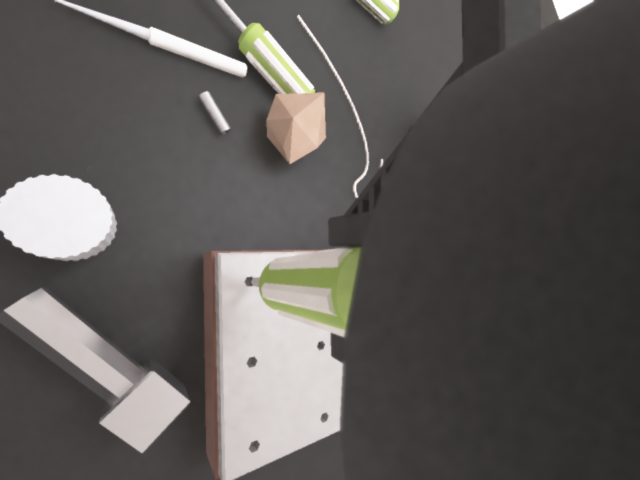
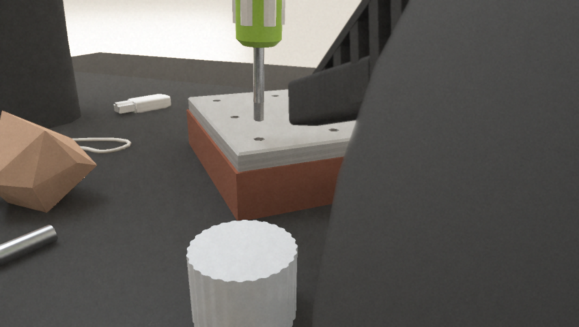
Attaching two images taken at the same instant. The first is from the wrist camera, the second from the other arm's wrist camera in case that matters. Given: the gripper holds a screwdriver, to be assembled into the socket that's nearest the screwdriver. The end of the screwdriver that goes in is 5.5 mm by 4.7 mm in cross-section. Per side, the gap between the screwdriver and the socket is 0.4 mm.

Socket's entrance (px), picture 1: [249, 281]
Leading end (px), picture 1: [255, 281]
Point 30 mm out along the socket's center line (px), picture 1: [269, 282]
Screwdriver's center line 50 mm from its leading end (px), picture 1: [293, 284]
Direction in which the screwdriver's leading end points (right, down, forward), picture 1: [-0.52, 0.09, 0.85]
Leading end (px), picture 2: [258, 120]
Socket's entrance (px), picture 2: [259, 139]
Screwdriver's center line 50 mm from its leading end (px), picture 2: [258, 19]
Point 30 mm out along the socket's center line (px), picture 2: [258, 82]
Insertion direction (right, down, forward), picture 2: [-0.01, 0.93, 0.38]
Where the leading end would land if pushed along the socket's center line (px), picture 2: [259, 139]
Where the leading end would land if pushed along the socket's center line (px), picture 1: [249, 281]

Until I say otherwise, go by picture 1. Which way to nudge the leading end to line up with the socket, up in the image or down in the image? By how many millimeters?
0 mm

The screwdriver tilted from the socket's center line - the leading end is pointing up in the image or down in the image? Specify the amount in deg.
0°

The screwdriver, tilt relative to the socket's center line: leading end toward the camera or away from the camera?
Away

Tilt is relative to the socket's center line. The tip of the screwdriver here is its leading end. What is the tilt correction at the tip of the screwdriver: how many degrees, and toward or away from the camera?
2° toward the camera

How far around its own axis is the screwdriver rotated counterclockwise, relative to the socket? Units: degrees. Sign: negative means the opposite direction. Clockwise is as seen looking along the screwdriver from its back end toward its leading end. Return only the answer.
1

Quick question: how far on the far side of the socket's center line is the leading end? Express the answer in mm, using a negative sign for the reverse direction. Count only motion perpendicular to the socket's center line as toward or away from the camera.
0
